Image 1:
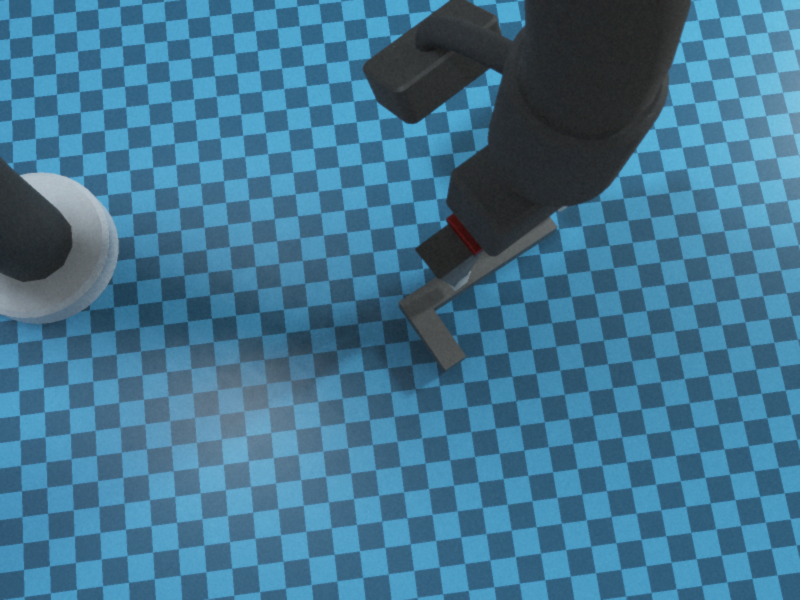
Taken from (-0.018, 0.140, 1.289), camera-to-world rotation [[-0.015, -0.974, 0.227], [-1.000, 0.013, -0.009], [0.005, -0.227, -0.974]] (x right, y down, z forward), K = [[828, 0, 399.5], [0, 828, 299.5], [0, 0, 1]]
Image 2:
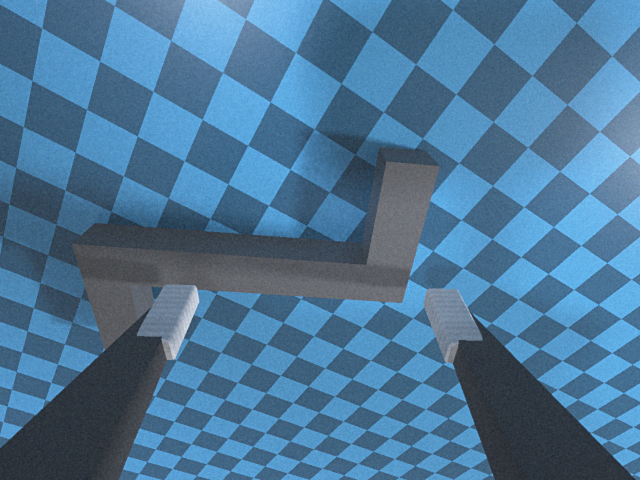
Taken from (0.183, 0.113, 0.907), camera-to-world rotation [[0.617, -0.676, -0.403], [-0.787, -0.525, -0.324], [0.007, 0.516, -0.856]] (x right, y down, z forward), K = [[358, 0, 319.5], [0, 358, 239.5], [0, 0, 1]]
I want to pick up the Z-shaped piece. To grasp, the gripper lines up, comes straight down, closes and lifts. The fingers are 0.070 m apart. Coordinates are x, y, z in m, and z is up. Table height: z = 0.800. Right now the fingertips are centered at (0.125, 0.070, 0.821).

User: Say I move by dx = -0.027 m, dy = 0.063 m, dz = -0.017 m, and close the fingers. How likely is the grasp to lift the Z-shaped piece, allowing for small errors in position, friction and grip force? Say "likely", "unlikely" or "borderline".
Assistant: unlikely

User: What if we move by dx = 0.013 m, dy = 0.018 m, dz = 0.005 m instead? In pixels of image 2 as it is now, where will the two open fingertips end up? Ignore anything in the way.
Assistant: (156, 244) and (418, 248)
